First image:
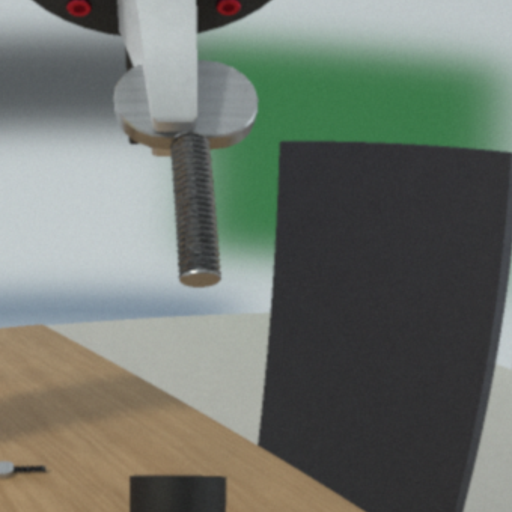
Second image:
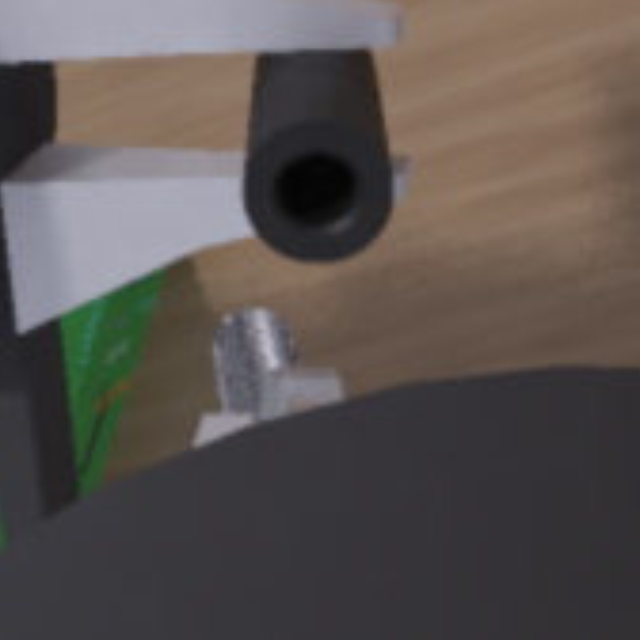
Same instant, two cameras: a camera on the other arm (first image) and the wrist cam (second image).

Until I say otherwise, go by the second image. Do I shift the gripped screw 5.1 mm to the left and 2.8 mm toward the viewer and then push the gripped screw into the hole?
No. That move goes the wrong way. Tilt the gripped screw's tail end 7° to the left, pivoting on its tip. Move the gripped screw 5.1 mm to the right and 2.8 mm toward the viewer. Then slide it straight in.
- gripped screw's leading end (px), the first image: (200, 280)
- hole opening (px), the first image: (178, 476)
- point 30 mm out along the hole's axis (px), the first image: (175, 266)
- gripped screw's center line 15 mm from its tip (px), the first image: (193, 184)
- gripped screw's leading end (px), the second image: (251, 343)
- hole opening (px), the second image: (318, 192)
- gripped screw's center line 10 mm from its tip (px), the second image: (264, 399)
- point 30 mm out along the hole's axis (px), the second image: (321, 328)
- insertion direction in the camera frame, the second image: [0.15, -0.28, 0.95]
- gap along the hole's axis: 26.6 mm
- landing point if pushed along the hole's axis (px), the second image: (260, 221)
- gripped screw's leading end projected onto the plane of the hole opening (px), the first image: (202, 477)
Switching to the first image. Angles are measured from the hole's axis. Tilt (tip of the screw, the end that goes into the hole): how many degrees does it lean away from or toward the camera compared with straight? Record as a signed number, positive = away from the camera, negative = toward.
-7°
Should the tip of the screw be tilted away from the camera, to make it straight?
Yes
